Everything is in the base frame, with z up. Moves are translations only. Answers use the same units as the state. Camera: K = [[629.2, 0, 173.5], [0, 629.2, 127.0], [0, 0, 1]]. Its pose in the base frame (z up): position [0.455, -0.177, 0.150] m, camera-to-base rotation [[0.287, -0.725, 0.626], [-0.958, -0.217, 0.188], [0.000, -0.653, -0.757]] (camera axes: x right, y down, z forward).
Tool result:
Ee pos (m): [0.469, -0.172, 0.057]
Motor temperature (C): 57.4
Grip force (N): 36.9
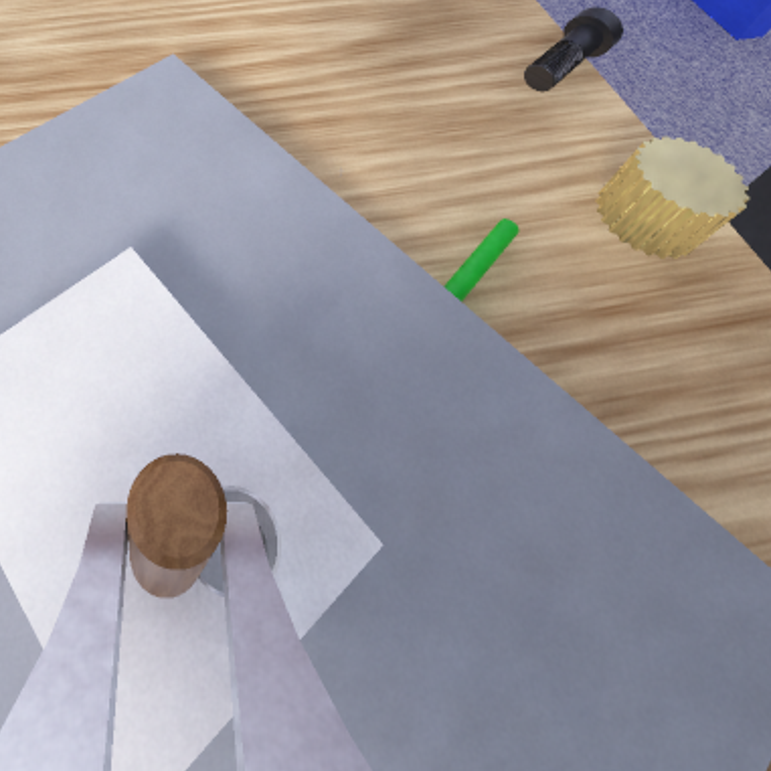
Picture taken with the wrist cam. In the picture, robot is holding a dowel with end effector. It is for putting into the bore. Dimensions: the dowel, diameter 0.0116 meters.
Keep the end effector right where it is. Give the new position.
[0.469, -0.172, 0.057]
